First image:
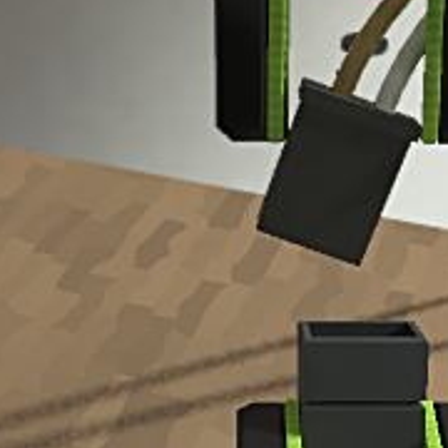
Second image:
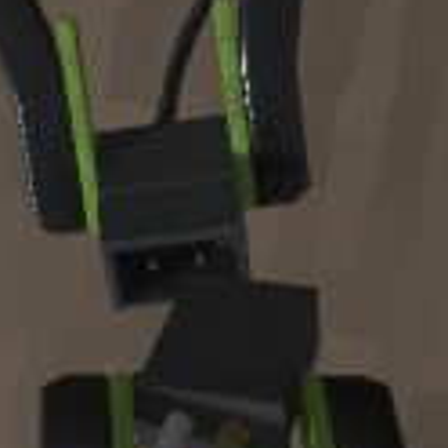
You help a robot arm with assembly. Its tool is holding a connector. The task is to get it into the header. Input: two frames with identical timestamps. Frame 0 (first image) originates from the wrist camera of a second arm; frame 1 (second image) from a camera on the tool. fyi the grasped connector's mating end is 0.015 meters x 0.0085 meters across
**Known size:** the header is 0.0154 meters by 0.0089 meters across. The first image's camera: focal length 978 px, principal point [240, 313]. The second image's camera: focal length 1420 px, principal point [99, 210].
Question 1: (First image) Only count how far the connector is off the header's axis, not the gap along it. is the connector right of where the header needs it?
no
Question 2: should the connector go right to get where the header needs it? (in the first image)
yes
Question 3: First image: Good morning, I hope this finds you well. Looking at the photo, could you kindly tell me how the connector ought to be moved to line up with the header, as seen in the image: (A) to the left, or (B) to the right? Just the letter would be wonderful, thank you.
B
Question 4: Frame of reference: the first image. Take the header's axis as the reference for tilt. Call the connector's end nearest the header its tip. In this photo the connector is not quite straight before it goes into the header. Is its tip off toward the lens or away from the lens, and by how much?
Away from the lens, 5°
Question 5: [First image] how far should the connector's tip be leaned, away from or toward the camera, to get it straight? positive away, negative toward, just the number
-5°
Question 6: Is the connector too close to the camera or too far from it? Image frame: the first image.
Too close
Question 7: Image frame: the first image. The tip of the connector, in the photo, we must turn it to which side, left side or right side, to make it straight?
right
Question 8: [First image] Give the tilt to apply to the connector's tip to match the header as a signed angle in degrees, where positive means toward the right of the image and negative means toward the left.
+20°
